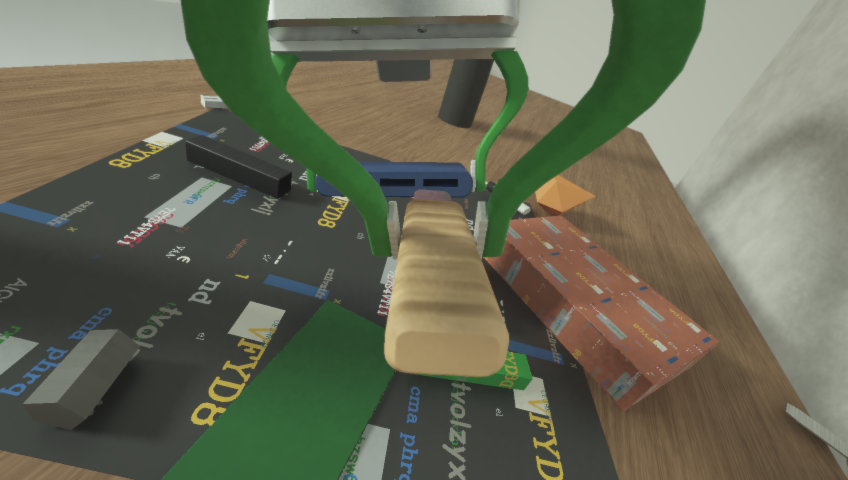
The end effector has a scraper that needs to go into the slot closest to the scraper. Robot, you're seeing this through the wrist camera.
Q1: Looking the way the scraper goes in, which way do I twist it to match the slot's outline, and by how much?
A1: Counterclockwise, 3.9°
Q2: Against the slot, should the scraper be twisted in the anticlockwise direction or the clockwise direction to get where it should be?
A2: anticlockwise
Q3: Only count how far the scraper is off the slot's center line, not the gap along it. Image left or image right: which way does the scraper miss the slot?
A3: Image left
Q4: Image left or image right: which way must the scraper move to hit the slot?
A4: Image right
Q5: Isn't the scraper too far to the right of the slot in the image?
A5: No
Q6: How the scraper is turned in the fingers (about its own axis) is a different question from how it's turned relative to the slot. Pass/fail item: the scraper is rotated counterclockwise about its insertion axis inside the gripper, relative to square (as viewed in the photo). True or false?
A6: False
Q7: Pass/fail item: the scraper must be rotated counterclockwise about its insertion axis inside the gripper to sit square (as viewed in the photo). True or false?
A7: True
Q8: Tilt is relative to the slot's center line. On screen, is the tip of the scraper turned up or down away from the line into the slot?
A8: up
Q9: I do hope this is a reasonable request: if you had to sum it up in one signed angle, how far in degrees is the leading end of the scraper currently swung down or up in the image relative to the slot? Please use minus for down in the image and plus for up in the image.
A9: +4.0°
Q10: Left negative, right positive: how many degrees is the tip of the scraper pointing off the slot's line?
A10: -2.0°
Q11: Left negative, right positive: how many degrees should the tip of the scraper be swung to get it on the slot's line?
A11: 2.0°
